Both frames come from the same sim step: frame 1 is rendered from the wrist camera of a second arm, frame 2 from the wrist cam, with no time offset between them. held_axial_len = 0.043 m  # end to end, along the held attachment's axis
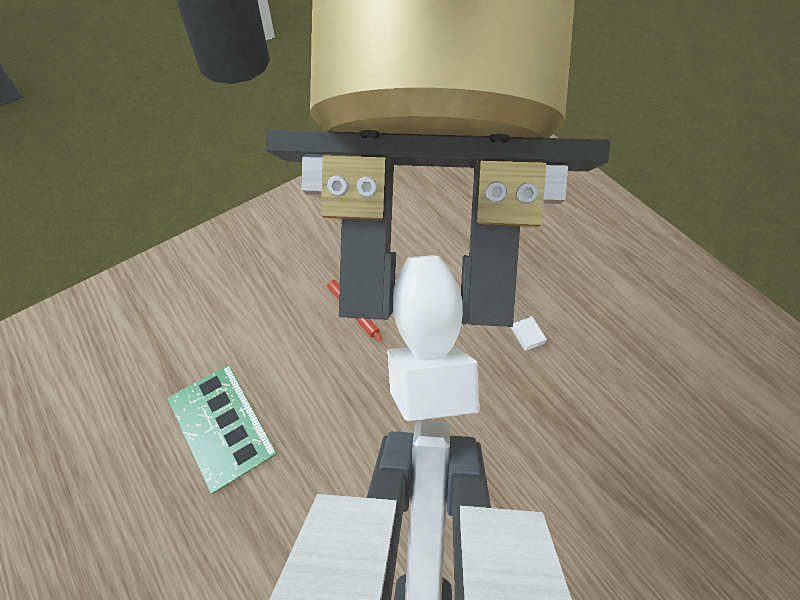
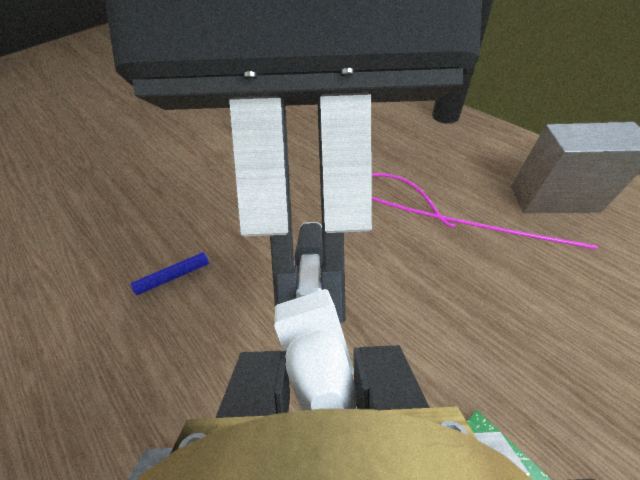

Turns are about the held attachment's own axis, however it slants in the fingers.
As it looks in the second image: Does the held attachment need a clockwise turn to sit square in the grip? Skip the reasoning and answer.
yes
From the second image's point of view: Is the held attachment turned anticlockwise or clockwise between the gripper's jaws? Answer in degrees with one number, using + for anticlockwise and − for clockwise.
14.1
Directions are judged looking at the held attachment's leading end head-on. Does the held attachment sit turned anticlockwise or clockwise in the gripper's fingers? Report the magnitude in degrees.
clockwise, 14.1°
